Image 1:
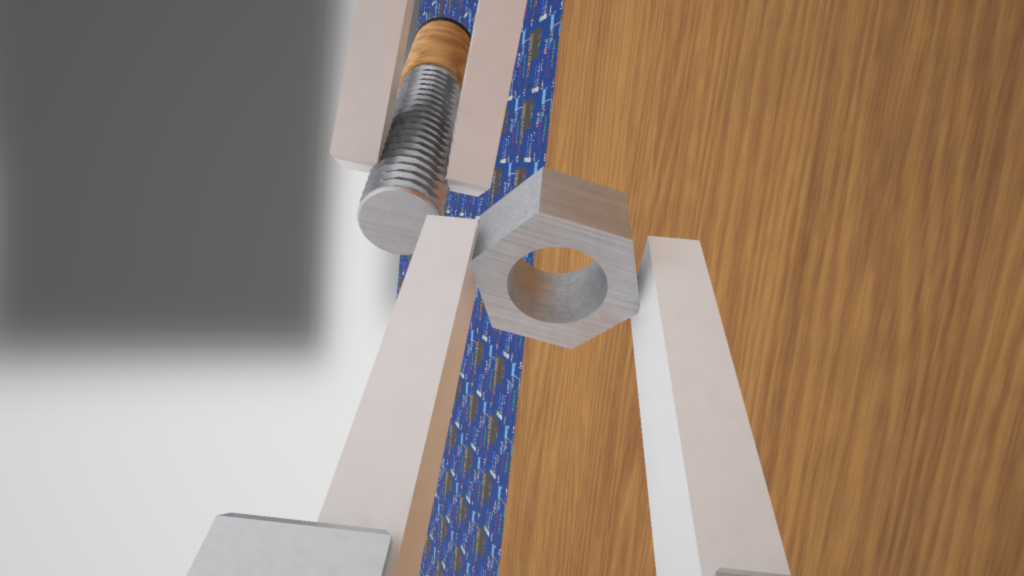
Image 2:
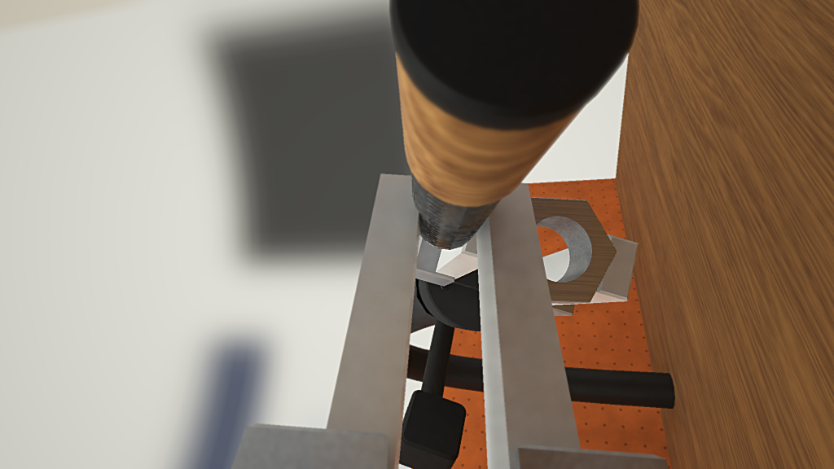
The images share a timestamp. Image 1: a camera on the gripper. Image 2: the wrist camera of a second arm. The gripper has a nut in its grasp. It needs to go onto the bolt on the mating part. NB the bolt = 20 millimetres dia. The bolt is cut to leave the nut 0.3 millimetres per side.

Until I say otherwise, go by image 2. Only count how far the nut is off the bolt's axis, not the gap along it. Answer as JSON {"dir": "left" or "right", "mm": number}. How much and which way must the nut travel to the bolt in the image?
{"dir": "left", "mm": 34.9}
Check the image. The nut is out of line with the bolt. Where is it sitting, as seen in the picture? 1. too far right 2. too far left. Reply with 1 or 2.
1
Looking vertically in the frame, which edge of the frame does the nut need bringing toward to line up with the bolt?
The top edge
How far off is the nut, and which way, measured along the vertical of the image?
9.2 mm toward the bottom
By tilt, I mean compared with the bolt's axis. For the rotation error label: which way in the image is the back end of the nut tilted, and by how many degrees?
Left, 5°
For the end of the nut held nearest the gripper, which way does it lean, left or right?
left
